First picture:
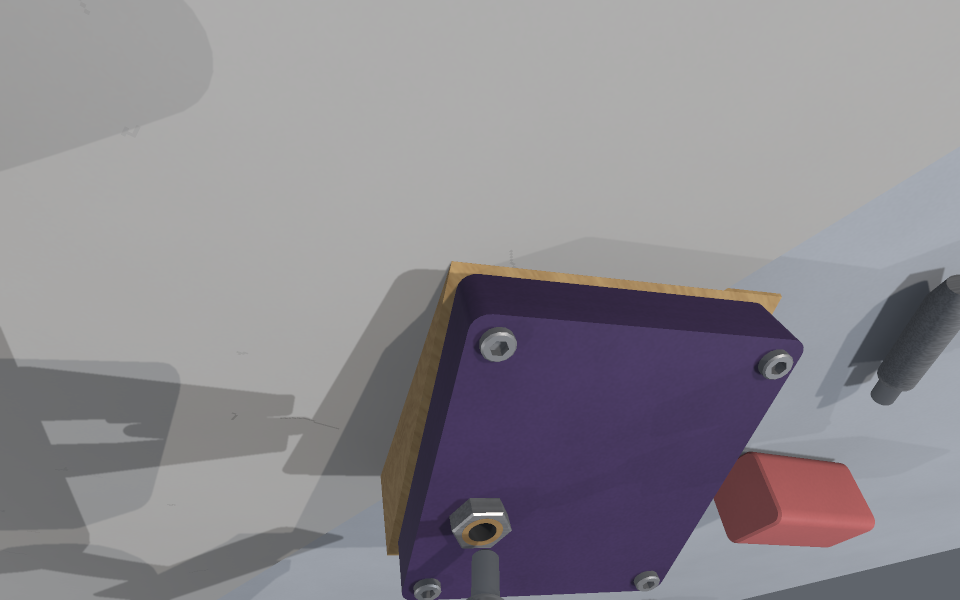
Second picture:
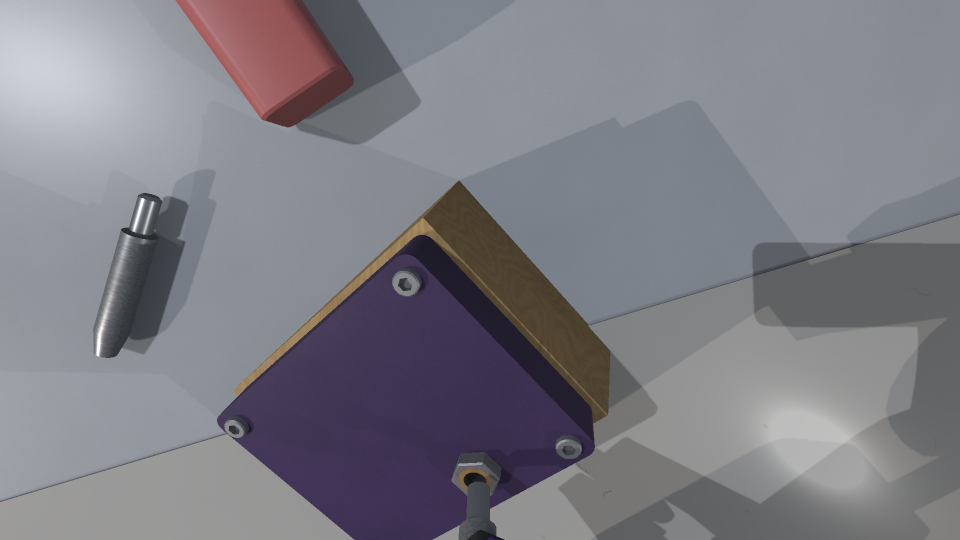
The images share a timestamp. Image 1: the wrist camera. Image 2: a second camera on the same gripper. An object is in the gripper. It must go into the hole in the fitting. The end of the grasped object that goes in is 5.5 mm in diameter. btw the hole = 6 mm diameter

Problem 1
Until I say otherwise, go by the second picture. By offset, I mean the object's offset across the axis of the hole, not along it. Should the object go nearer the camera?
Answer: No

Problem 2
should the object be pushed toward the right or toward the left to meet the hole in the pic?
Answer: toward the left

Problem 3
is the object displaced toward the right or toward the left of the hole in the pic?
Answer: toward the right

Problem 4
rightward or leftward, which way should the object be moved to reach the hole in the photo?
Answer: leftward

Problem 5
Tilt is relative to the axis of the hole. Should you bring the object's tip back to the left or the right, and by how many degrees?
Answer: The right, 9°

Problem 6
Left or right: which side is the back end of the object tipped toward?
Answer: Right

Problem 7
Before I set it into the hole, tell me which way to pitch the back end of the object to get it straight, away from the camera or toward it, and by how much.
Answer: Toward the camera by 6°

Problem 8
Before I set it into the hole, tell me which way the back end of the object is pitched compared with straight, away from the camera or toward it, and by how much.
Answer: Away from the camera by 6°
